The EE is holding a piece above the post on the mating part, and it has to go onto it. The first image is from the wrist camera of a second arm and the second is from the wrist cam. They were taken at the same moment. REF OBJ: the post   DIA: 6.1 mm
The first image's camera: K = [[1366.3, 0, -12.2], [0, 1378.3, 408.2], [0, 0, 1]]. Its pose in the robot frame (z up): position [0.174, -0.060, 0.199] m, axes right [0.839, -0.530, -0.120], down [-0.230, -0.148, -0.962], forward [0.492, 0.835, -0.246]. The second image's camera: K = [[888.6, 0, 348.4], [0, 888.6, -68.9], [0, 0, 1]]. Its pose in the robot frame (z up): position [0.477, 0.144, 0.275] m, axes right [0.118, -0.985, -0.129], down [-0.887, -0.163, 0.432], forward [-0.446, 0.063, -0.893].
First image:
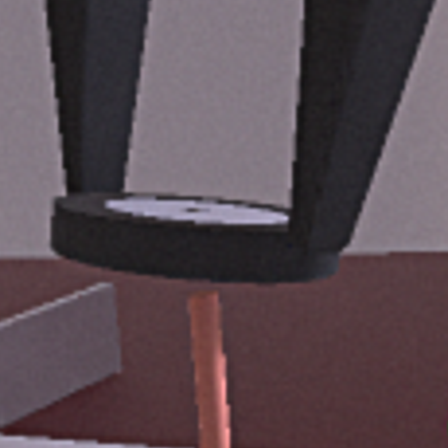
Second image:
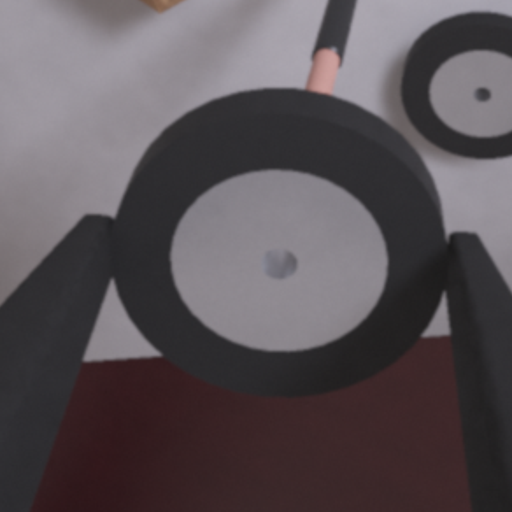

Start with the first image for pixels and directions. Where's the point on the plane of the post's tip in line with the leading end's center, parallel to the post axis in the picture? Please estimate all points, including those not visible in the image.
(194, 295)
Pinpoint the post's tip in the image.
(203, 293)
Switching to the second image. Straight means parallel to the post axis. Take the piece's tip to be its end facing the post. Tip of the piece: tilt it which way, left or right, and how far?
4.9° to the right
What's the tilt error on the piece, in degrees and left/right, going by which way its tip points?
4.9° left
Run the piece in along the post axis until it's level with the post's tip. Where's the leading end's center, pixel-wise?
(291, 199)
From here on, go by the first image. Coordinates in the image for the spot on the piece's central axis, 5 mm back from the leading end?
(194, 234)
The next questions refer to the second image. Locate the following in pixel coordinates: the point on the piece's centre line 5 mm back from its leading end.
(281, 246)
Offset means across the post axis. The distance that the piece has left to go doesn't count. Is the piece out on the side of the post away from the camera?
Yes
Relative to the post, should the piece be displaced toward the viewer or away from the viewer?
Toward the viewer
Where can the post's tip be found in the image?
(291, 189)
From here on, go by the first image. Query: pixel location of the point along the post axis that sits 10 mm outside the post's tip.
(199, 245)
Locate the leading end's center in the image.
(191, 259)
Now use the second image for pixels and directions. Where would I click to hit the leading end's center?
(283, 228)
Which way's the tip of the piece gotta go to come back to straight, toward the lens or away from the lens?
Toward
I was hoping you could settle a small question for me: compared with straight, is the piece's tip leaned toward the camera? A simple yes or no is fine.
No
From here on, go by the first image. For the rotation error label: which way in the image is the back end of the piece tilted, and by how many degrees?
Right, 10.4°
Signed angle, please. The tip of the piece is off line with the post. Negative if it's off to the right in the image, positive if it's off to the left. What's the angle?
10.4°
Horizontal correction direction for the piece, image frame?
right
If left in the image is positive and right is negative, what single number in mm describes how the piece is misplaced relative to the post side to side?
+2 mm
